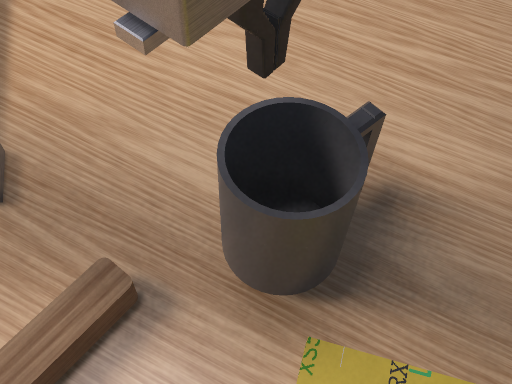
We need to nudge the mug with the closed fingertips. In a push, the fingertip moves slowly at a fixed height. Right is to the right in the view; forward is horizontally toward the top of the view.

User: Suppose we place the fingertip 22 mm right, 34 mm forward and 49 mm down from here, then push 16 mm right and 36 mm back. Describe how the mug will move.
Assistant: It slides, and turns clockwise by about 25° (seen from above).
